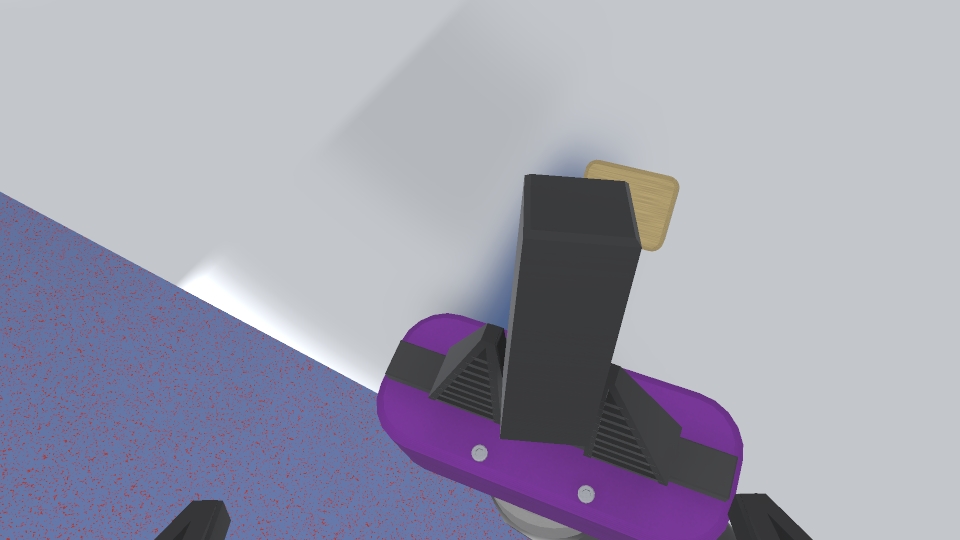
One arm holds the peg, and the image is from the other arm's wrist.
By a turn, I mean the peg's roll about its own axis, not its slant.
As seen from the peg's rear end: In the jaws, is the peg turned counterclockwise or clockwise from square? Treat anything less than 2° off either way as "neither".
clockwise
